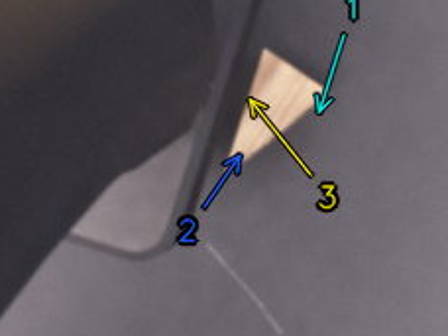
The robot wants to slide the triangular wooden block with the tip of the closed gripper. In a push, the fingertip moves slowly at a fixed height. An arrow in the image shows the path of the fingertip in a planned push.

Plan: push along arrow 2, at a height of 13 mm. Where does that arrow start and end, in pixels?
From (204, 207) to (239, 155)

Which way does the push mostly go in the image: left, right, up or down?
up

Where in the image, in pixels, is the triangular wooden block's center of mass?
(273, 106)

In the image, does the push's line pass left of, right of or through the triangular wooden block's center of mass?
Through it

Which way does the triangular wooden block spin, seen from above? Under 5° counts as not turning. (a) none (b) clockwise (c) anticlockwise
a
